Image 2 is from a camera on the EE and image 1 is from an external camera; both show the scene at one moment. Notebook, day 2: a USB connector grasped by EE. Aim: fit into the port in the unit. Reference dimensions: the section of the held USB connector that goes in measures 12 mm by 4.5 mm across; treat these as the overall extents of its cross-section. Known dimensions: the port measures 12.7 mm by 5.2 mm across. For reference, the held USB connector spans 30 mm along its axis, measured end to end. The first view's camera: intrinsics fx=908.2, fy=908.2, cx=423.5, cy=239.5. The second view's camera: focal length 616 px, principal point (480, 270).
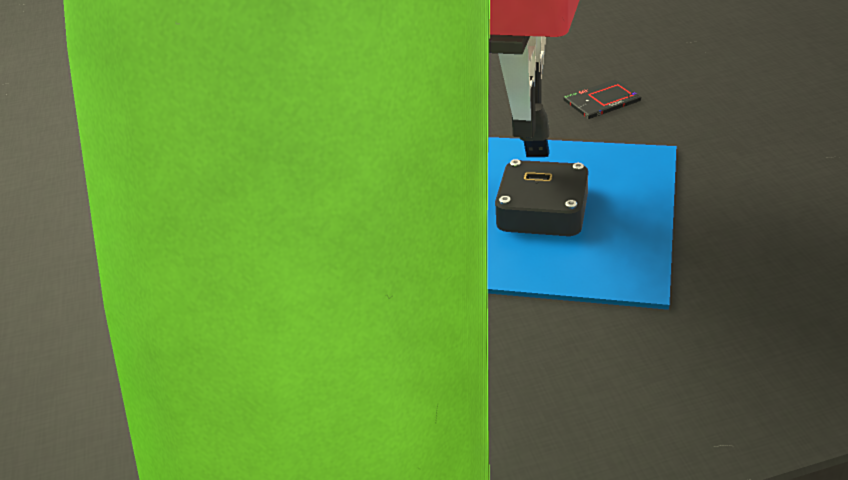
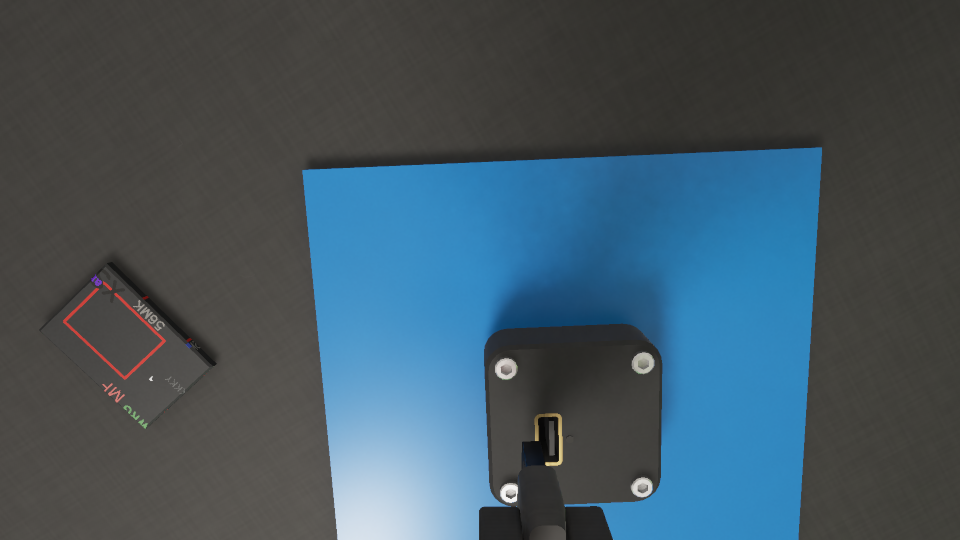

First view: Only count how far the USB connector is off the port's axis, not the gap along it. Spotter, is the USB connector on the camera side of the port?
No
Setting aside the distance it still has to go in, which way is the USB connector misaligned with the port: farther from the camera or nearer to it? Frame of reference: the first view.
Farther
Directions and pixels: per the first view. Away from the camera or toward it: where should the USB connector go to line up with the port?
Toward it
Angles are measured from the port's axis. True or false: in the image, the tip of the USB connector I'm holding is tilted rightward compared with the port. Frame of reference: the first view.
True
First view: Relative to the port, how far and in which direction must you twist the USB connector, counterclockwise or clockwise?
Twist it 2° counterclockwise.
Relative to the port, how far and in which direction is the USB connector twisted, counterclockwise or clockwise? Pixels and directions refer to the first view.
It's twisted 2° clockwise.
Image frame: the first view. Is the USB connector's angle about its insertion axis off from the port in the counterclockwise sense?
No.
